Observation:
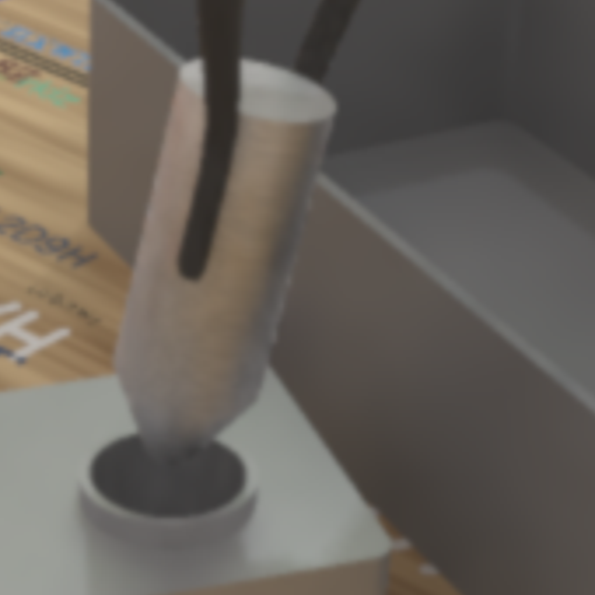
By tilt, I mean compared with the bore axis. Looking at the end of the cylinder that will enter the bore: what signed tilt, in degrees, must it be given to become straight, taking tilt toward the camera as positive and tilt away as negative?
-5°

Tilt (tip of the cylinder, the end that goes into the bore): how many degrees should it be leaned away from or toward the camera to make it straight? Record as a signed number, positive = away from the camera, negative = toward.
5°

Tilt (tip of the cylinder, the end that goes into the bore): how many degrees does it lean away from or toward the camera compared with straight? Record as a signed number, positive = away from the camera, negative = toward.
-5°

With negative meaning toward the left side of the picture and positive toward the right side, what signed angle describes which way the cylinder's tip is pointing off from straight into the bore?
-11°

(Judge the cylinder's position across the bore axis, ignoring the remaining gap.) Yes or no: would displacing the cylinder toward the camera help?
Yes

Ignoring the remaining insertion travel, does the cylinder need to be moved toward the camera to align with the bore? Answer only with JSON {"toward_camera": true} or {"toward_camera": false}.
{"toward_camera": true}
